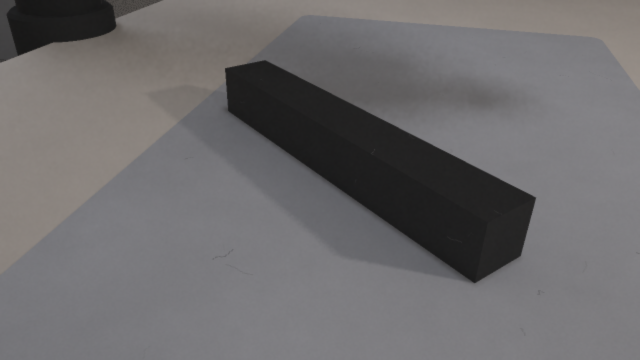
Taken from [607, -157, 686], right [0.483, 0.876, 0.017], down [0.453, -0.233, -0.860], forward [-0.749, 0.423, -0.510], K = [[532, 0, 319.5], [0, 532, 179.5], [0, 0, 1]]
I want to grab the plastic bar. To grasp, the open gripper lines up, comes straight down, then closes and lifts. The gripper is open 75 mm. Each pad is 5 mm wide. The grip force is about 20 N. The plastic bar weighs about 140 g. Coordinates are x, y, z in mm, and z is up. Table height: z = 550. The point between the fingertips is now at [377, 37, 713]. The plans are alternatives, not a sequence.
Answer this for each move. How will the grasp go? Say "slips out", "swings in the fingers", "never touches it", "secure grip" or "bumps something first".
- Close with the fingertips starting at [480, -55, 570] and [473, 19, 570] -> secure grip
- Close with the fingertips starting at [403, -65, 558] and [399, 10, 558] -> secure grip
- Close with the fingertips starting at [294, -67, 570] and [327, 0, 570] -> slips out
